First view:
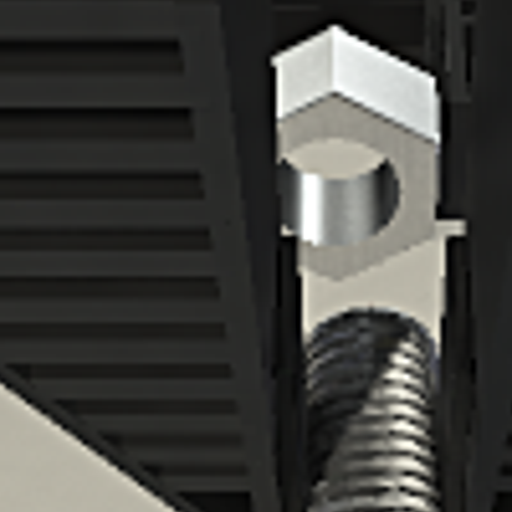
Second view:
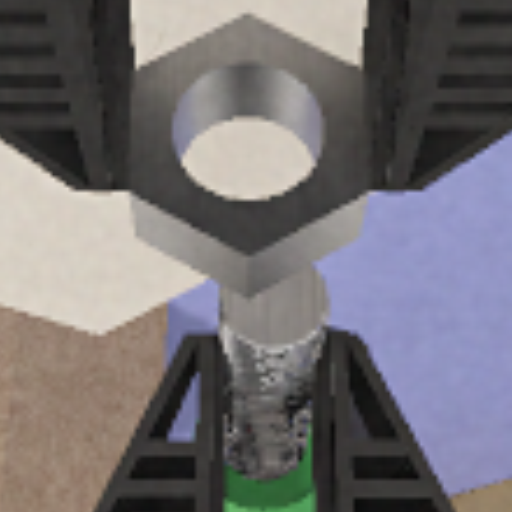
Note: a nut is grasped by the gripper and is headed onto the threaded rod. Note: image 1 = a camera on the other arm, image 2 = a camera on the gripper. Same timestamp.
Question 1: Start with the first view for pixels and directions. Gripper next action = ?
Swing the nut's rear end 5° away from the camera, pivoting on its leading end. Shift the nut 0.3 cm right. Then guide it straight on.
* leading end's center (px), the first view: (335, 194)
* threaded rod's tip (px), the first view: (369, 359)
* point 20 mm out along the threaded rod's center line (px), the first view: (368, 219)
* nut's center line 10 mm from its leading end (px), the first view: (335, 129)
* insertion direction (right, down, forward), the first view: [0.00, 0.74, -0.68]
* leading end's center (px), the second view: (247, 181)
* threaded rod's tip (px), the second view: (274, 297)
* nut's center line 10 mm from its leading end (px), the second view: (248, 130)
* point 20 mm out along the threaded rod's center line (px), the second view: (281, 208)
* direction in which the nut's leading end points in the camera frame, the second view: [0.00, 0.40, 0.91]
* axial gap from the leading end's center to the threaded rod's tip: 2.5 cm
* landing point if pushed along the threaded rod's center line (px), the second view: (244, 294)
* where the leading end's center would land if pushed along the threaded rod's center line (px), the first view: (331, 362)
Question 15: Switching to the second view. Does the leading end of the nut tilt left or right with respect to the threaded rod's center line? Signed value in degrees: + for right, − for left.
0
